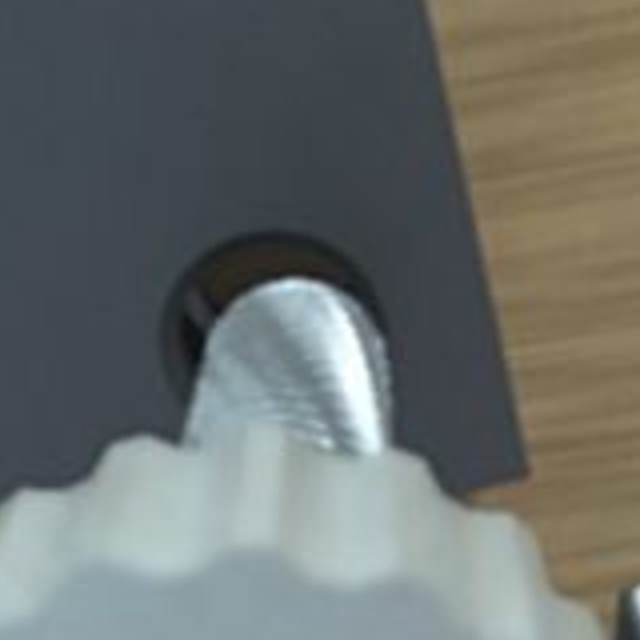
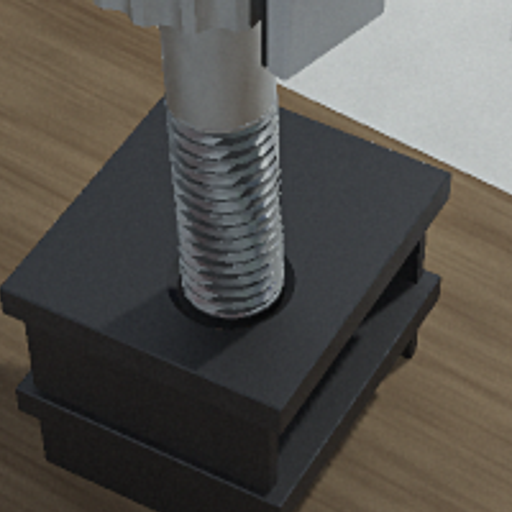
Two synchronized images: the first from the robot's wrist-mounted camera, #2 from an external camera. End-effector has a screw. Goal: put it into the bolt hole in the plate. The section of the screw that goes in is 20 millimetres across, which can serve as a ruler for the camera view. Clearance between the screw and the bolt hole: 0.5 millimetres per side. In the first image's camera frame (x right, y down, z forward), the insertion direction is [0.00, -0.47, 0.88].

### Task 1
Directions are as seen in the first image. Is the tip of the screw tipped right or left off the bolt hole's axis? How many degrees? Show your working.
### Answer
Tip at (295, 365)
50 mm back along its center line: (275, 573)
If it were straight, that would be at (300, 574)
The difference has a component of 25.4 px left
At about 12.37 px/mm, that's 25.4 / 12.37 = 2.1 mm
Its back end leans asin(2.1 / 50) = 2° that way, so its tip points right
So: 2° right

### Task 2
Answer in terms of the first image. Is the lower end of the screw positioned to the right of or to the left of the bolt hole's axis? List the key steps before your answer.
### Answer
Tip at (295, 365), bolt hole at (273, 343)
Gap along the axis ≈ 2.3 mm
Pushed straight in, it lands at (295, 358)
Its miss has a component of 21.9 px right
Scale that way ≈ 9.14 px/mm
Offset = 21.9 / 9.14 = 2.4 mm
So: right

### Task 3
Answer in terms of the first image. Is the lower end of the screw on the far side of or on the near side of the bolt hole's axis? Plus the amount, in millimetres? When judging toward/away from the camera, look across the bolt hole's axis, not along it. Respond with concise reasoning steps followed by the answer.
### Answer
The first image: tip at (295, 365), bolt hole at (273, 343)
The second image: tip at (233, 283), bolt hole at (230, 280)
Let g be the gap along the axis, d the offset away from the first image's camera, and s the offset to the right in the first image
s ≈ 2.4 mm
In the first image it looks 2.3 mm out along the axis: 0.32 g + 0.95 d - 0.02 s = 2.3
In the second image it looks -0.6 mm out along the axis: 0.68 g - 0.51 d - 0.53 s = -0.6
Solving: g = 2.3 mm, d = 1.7 mm
So: 1.7 mm to the far side
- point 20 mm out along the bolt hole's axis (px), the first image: (272, 410)
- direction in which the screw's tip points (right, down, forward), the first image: [0.04, -0.46, 0.88]
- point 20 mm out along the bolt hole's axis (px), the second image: (229, 206)
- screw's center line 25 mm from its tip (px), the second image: (227, 186)
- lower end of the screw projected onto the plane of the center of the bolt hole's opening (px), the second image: (233, 292)

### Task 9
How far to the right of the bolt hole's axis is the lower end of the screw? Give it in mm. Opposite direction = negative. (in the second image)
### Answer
0.4
